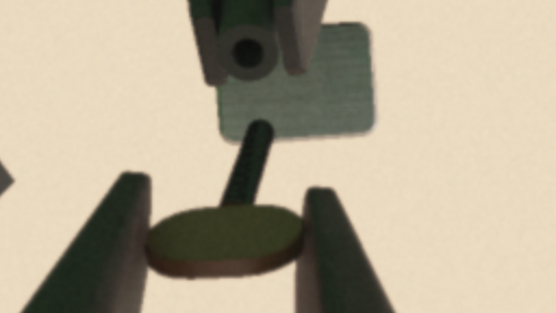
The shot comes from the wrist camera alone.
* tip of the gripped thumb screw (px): (260, 131)
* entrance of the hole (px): (248, 53)
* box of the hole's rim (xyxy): [231, 38, 264, 68]
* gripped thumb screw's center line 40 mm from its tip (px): (222, 249)
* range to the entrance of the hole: 18.9 cm
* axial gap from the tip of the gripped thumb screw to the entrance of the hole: 24.0 mm
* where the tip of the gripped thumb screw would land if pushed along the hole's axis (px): (263, 68)
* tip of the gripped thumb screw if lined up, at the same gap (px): (244, 115)

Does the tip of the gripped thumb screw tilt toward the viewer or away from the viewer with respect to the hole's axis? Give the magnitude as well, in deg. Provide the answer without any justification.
away, 6°

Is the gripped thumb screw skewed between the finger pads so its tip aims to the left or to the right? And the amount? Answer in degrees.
right, 7°

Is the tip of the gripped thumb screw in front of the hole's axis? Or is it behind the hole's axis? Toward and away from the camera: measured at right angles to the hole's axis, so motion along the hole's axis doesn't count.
behind

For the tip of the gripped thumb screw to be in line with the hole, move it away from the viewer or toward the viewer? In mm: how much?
toward, 2.9 mm

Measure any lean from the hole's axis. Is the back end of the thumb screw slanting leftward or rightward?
It slants leftward.
